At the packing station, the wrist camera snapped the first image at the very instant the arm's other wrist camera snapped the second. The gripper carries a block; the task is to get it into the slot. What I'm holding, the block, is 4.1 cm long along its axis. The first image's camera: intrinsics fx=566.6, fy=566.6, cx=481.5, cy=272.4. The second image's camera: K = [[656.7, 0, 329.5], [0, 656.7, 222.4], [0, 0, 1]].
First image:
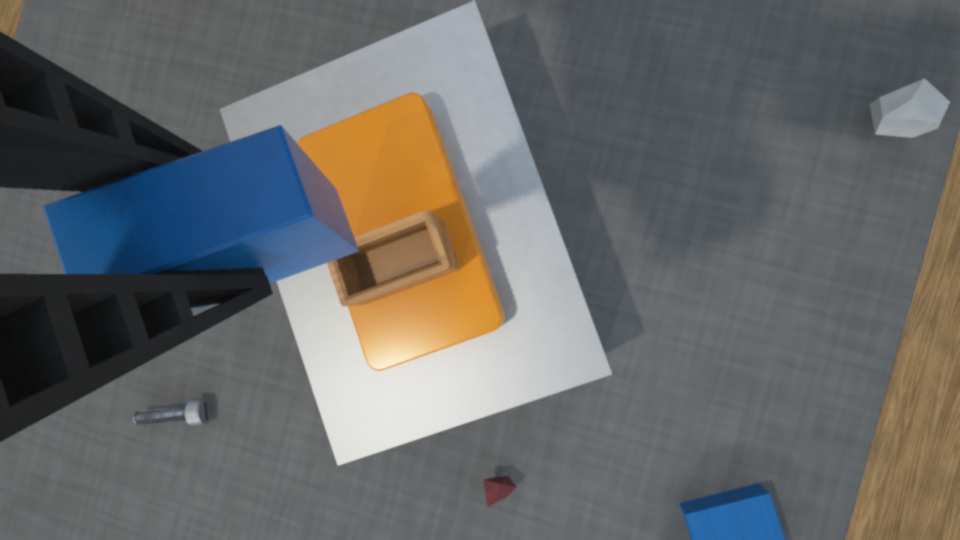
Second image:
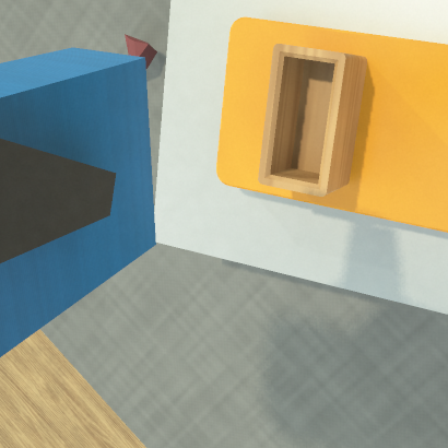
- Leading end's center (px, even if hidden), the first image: (270, 248)
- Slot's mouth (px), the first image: (385, 258)
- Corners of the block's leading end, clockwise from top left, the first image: (183, 246), (335, 192), (356, 249), (204, 305)
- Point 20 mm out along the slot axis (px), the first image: (367, 256)
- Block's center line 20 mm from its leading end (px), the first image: (235, 233)
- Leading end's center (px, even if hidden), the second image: (118, 149)
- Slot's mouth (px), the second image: (300, 121)
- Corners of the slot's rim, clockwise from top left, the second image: (282, 55), (333, 63), (316, 184), (268, 175)
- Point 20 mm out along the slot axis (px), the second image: (274, 124)
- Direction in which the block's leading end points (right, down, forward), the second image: [0.33, -0.38, 0.86]
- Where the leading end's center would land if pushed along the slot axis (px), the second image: (292, 123)
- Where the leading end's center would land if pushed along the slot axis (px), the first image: (390, 263)
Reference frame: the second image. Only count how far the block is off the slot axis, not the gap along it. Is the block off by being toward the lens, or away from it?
Away from the lens, 2.4 mm.
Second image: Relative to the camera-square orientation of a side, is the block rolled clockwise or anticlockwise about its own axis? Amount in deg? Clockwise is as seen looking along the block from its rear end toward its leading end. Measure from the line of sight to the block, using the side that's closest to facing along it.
29° clockwise
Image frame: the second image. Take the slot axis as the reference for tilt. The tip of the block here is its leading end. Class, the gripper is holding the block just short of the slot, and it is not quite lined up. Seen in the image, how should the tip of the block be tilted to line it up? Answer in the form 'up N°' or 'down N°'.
down 11°
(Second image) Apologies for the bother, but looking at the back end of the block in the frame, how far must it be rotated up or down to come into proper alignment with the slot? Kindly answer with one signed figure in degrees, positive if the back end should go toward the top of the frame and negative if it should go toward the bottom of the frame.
+11°
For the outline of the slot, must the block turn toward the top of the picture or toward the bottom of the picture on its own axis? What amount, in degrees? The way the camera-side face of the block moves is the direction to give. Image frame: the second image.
1° down
